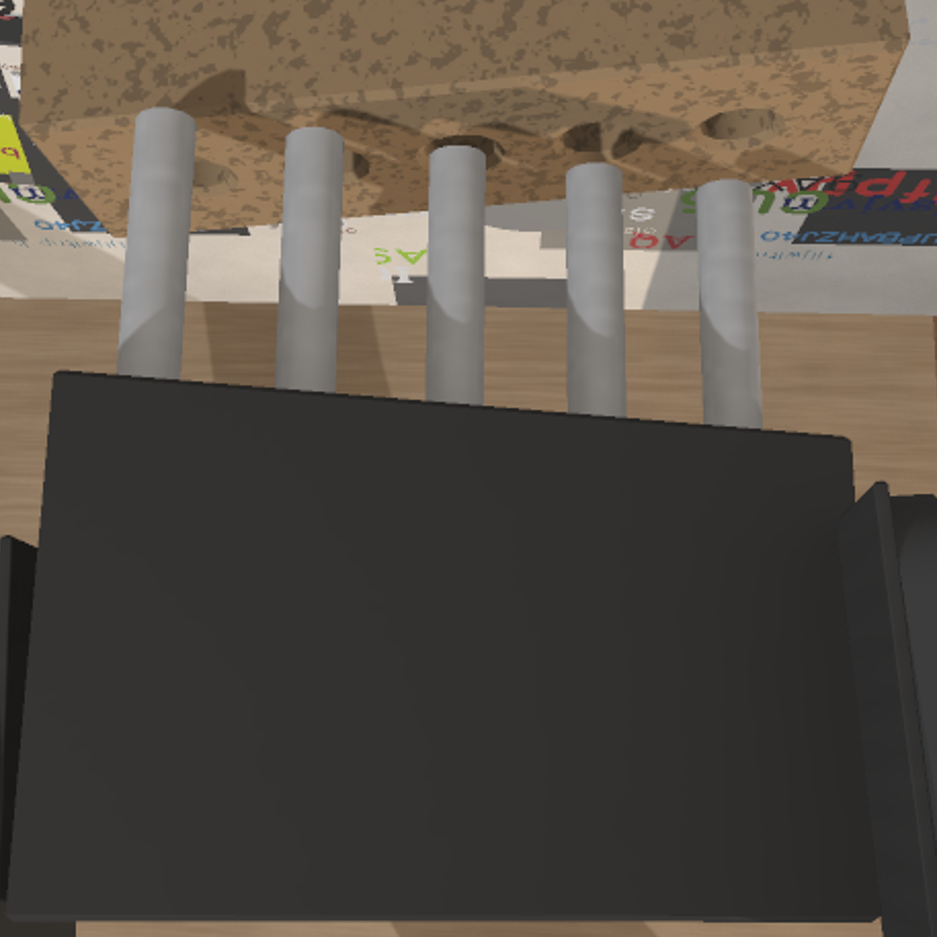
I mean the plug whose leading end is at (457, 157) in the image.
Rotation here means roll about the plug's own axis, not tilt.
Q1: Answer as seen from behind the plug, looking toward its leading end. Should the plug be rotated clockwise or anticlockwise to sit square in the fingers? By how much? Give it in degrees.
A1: Anticlockwise, 20.2°

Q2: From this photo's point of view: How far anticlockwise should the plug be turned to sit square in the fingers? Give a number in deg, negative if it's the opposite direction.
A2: 20.2
